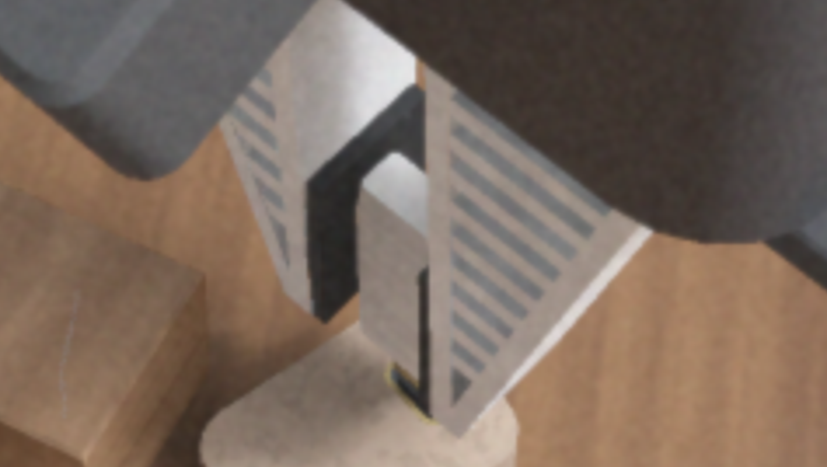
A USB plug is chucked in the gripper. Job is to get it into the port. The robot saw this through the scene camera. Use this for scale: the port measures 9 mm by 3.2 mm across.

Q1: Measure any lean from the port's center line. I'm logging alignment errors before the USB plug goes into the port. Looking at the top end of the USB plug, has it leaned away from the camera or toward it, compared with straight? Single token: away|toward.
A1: toward
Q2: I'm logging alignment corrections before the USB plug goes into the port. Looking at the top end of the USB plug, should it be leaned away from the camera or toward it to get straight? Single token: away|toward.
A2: away
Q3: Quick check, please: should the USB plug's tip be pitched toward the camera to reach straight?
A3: Yes
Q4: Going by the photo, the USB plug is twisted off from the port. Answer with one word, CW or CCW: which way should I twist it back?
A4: CW
